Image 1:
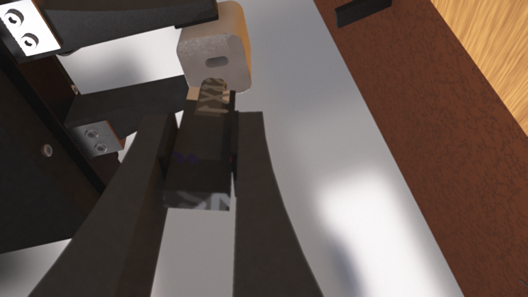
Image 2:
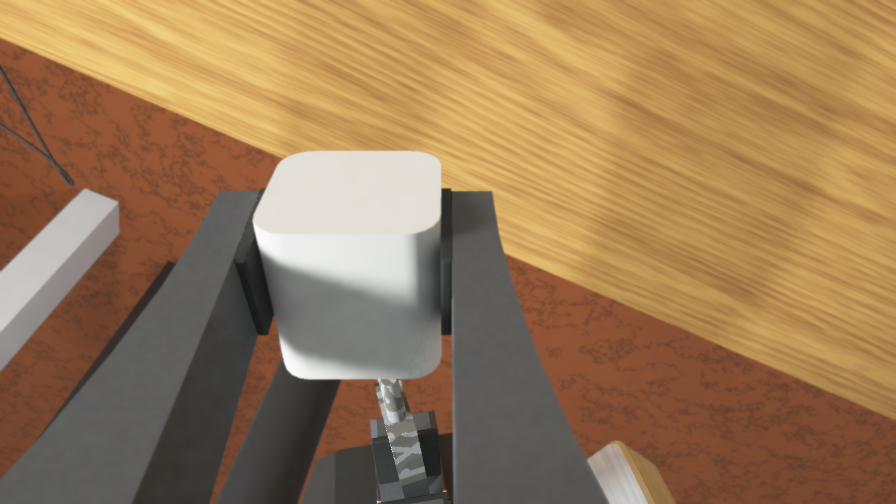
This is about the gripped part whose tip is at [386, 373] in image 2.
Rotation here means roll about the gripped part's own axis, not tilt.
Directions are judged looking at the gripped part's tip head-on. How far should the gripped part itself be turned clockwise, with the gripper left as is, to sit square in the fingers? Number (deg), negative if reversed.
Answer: 8
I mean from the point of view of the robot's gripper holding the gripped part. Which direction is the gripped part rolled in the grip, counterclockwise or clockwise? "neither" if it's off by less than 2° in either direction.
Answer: clockwise
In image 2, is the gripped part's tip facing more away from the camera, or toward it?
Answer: toward
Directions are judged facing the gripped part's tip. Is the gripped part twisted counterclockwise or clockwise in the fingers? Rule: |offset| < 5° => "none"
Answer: counterclockwise
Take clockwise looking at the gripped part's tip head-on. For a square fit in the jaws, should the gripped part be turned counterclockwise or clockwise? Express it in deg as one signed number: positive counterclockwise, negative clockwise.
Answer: -8
